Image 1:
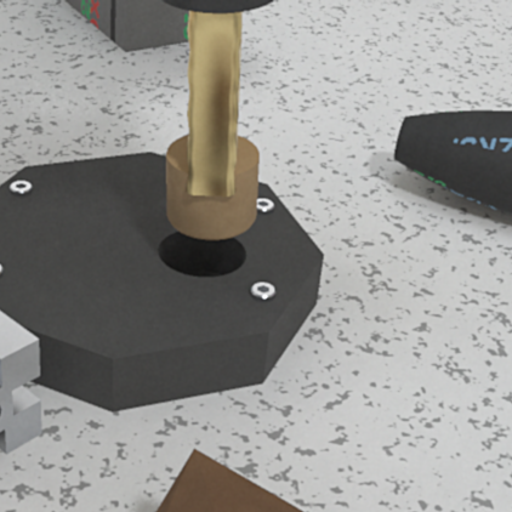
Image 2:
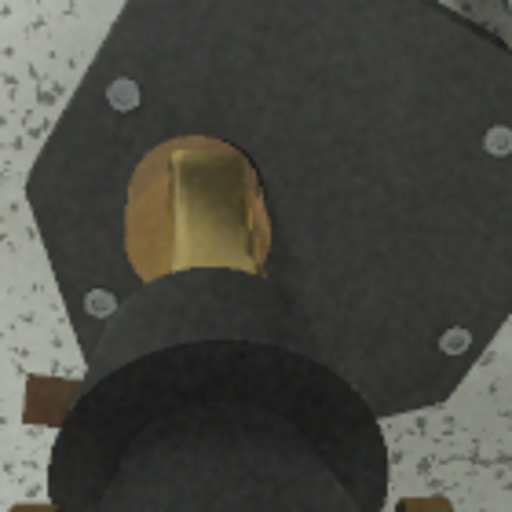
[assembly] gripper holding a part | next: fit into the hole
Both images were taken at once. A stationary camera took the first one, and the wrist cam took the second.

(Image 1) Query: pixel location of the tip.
(211, 215)
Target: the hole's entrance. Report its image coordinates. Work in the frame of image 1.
(202, 252)
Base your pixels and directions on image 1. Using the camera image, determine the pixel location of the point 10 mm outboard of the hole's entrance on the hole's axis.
(205, 207)
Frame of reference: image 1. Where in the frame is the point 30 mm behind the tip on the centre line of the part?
(215, 63)
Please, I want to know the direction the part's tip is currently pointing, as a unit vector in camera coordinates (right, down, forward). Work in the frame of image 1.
[0.00, 0.80, 0.60]
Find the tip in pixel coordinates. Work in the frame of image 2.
(194, 196)
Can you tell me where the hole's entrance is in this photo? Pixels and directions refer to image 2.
(200, 195)
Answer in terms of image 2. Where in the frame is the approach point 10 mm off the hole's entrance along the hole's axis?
(199, 225)
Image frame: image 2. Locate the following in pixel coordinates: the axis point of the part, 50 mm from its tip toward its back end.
(212, 408)
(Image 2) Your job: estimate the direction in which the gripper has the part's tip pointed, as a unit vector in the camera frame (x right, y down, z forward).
[-0.05, -0.17, 0.98]
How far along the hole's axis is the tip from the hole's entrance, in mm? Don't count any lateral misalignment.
10.7 mm
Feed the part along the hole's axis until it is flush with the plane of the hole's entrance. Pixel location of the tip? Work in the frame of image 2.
(195, 165)
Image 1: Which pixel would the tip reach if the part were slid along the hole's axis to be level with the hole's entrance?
(207, 264)
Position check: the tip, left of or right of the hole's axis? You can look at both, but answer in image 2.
left
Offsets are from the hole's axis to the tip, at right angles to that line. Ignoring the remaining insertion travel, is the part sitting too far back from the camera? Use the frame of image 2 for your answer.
No.
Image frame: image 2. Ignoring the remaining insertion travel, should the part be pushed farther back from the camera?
Yes.
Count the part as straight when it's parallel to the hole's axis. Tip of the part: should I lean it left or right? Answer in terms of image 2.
Right.
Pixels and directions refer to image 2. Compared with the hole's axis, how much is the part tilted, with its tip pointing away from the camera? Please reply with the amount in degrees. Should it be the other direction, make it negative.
1.4
